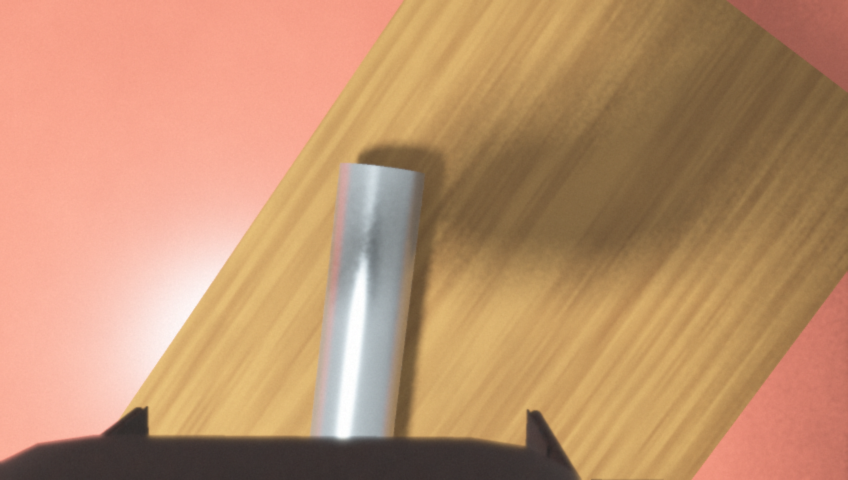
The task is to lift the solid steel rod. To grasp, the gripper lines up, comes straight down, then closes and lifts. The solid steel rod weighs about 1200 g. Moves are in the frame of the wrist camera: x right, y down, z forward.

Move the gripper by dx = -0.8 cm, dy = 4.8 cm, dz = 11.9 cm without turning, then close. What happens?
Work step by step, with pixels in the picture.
Open fingertips: [255, 447] and [464, 448]
Their height above the table: 0.7 cm
Way in: clear.
The fingers overlap it by 3.1 cm from their tips.
Width at the pads: 3.7 cm
Once gripped, the pads press on it head-on.
Weight: about 1200 g
Center of mass: [365, 317], 6.6 cm horizontally from the middle of where it's gripped
That's more twist than the pads can resist.
Answer: It swings in the fingers, since they grip too far from its center of mass.

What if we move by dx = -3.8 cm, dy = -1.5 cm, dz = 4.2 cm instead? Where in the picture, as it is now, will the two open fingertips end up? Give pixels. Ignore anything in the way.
[99, 346] and [394, 349]

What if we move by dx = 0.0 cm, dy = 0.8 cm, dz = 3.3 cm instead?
[199, 423] and [507, 425]

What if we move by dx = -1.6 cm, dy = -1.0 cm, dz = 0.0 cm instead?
[89, 395] and [467, 398]

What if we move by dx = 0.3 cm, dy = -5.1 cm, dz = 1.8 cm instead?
[187, 242] and [523, 247]

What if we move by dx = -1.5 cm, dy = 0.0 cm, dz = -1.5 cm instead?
[55, 456] and [476, 458]

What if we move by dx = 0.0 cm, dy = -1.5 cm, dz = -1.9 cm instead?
[108, 399] and [539, 402]
